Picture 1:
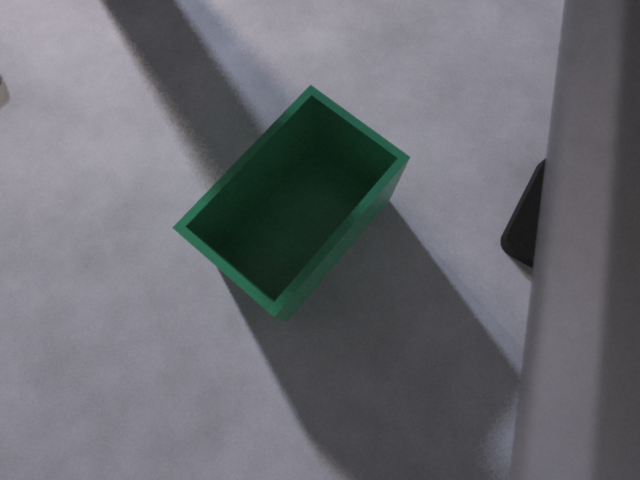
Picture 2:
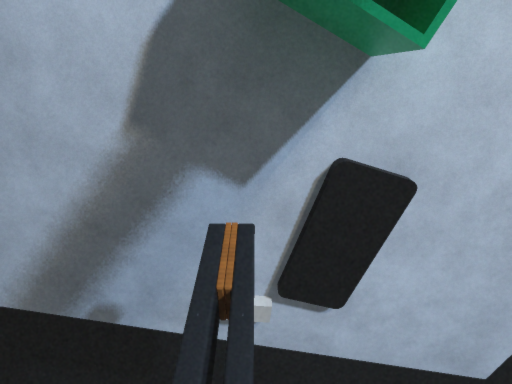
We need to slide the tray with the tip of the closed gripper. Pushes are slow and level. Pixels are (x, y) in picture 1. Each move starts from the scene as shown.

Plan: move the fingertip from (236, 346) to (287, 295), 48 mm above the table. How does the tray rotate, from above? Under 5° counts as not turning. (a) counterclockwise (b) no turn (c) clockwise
a

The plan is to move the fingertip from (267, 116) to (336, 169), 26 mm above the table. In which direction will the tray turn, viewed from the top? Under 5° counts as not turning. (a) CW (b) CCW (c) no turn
a

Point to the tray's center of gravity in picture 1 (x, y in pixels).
(298, 214)

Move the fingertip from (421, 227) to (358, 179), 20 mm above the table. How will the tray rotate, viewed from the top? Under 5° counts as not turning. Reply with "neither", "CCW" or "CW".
CCW

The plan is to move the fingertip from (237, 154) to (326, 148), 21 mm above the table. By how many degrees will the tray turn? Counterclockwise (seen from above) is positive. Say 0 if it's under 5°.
-28

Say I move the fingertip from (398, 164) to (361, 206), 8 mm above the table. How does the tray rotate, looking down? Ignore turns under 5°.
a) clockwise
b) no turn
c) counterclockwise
a

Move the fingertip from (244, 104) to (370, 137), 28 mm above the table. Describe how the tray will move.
It slides, and turns clockwise by about 35° (seen from above).
